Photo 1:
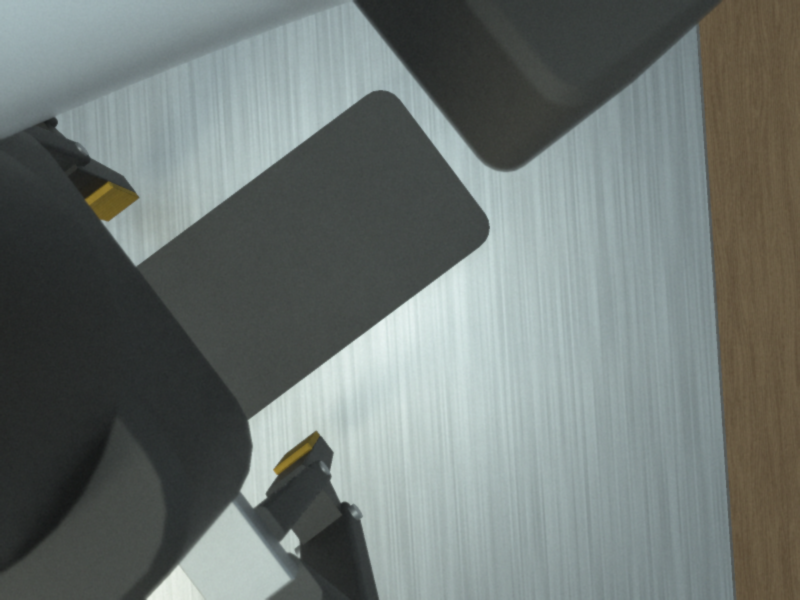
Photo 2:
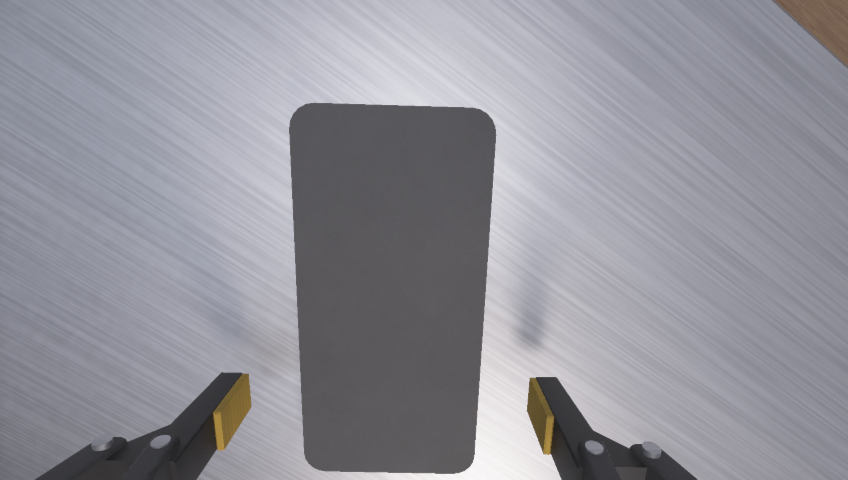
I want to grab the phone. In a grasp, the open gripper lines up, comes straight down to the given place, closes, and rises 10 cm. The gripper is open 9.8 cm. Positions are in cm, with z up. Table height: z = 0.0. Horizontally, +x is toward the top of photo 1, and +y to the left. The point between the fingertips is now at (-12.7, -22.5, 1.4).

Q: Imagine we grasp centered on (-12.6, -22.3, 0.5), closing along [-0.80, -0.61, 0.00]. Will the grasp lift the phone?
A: Yes.
